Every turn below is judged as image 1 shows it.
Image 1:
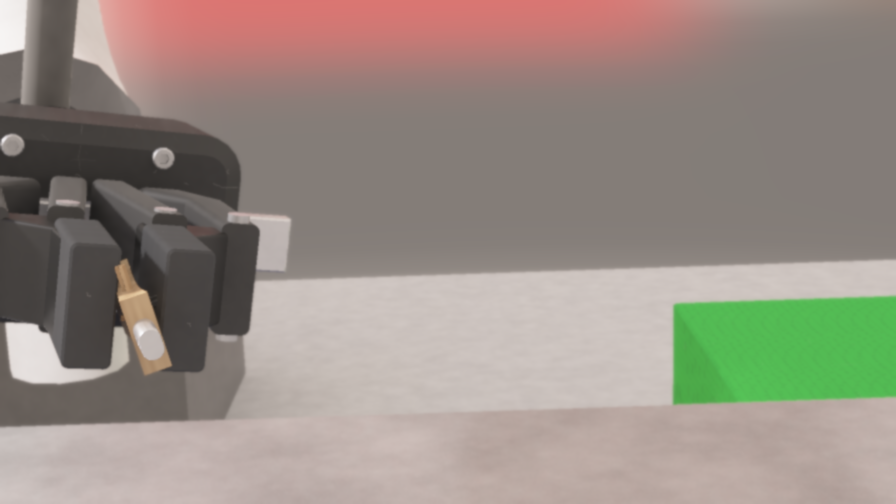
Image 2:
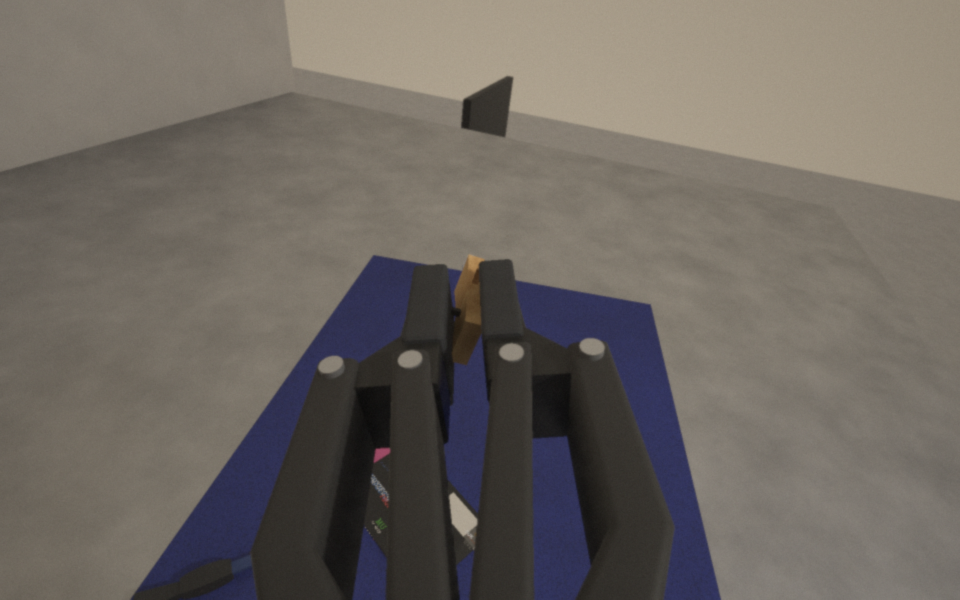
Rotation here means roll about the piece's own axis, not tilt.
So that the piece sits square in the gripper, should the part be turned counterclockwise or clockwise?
Clockwise
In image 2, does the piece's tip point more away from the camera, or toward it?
Away
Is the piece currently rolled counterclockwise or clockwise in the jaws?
Counterclockwise
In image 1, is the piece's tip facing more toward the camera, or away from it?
Toward
